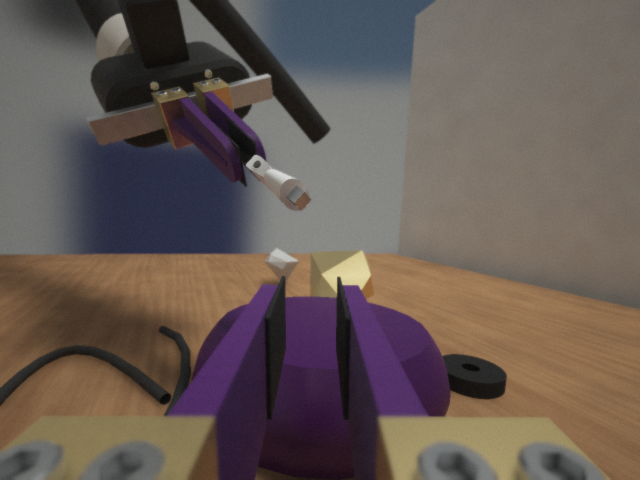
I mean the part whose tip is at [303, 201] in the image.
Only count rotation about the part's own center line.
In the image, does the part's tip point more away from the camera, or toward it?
Toward
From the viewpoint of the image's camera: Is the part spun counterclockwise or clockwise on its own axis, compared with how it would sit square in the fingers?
Counterclockwise
